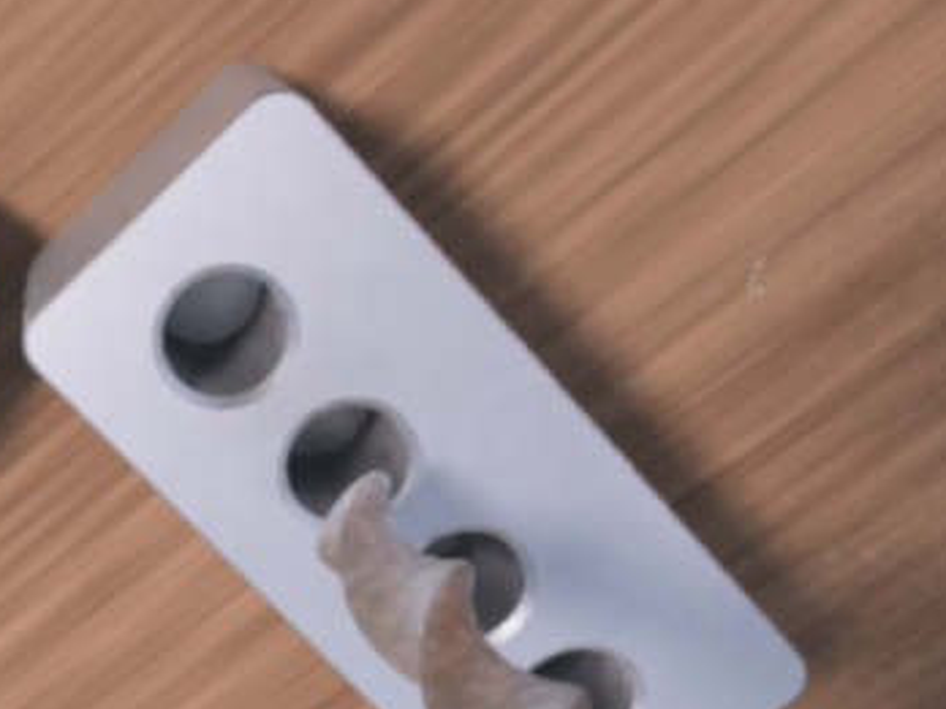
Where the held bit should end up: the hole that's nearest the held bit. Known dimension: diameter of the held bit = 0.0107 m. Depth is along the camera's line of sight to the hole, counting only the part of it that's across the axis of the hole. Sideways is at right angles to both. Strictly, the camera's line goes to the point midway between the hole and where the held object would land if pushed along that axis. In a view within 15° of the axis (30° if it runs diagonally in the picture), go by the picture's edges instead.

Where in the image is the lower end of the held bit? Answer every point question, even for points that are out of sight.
[353, 518]
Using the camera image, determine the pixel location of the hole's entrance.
[349, 467]
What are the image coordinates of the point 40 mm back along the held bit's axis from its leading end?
[476, 677]
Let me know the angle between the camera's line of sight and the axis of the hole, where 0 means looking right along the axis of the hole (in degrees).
19.8°
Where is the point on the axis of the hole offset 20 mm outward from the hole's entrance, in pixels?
[382, 530]
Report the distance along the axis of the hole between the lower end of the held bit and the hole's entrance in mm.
15.2 mm
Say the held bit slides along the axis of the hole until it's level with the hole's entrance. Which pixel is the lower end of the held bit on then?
[330, 472]
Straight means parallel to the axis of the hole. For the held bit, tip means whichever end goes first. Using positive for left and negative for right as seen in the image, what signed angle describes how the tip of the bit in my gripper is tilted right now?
4.2°
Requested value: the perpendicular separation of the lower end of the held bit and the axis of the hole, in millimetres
2.0 mm
